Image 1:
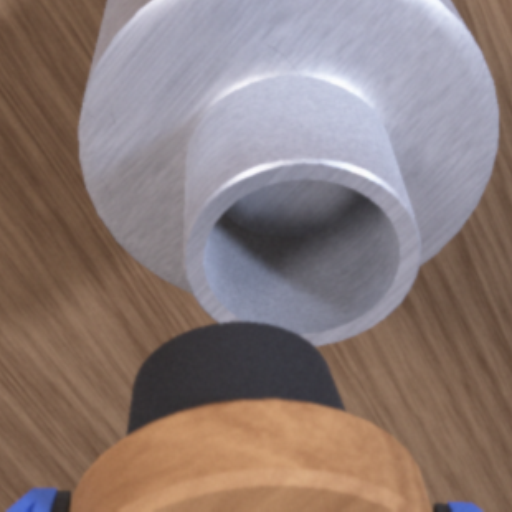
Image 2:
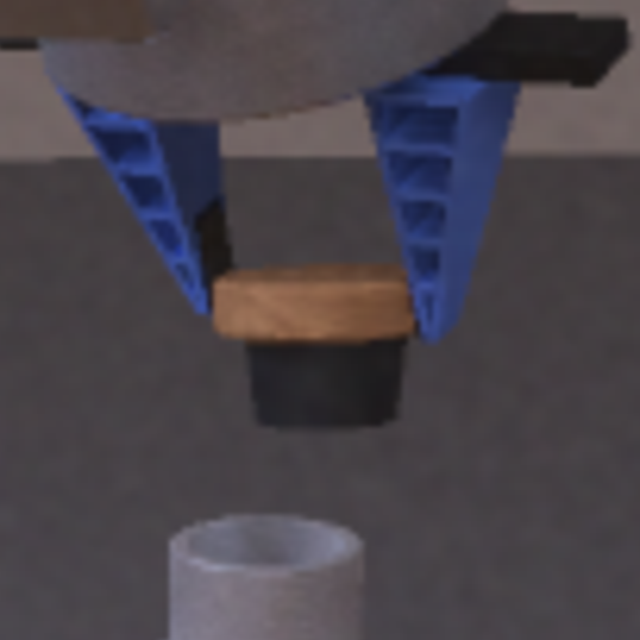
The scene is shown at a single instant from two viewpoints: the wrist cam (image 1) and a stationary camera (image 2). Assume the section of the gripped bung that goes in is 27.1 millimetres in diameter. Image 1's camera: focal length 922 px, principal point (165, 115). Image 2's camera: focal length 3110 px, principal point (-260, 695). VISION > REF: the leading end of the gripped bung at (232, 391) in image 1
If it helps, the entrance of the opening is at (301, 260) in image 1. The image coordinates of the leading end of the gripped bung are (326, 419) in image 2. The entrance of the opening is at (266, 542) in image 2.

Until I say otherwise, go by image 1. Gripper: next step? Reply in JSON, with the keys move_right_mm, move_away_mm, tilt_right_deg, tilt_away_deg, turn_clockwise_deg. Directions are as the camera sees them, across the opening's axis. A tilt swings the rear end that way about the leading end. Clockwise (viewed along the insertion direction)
{"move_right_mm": 10.5, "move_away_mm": -0.5, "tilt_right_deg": -4, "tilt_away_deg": -5, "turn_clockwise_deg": 0}

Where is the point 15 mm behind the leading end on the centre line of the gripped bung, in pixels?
(245, 503)

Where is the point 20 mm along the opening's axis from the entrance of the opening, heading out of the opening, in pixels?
(315, 362)

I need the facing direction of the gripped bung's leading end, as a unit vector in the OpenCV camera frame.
[-0.04, -0.56, 0.83]

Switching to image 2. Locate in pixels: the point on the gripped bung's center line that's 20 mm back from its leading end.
(325, 303)

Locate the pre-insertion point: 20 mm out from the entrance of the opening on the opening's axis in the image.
(268, 433)

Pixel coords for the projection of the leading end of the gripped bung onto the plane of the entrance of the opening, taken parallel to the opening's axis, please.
(323, 549)

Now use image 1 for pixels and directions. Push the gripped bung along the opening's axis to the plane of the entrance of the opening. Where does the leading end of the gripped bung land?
(228, 268)

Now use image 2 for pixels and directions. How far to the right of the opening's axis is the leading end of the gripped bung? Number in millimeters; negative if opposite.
10

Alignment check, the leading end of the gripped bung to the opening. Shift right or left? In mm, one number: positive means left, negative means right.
10

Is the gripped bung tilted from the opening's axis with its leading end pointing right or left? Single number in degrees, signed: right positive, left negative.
2

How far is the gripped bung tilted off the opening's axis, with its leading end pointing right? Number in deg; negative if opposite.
2
